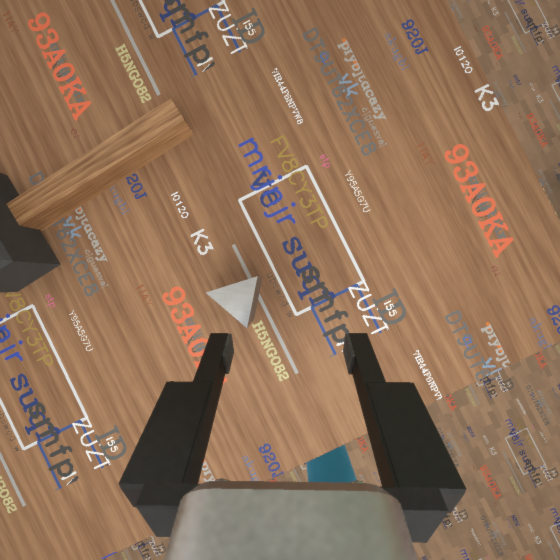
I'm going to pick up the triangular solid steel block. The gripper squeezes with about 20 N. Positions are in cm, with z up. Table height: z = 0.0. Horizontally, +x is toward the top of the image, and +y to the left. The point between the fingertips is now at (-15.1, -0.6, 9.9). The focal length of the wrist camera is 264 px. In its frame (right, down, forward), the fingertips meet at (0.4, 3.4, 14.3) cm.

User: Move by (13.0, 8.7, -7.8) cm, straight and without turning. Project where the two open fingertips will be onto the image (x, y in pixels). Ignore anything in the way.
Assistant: (150, 167) and (220, 165)

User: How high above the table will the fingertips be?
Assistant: 2.1 cm

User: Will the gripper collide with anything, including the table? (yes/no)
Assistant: no

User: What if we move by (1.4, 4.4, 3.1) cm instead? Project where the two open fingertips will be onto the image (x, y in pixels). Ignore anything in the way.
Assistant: (118, 326) and (256, 326)

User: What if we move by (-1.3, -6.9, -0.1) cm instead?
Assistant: (360, 367) and (473, 367)

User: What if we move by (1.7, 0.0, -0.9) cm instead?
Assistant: (236, 309) and (340, 309)

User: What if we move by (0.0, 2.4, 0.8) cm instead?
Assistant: (183, 345) and (299, 345)
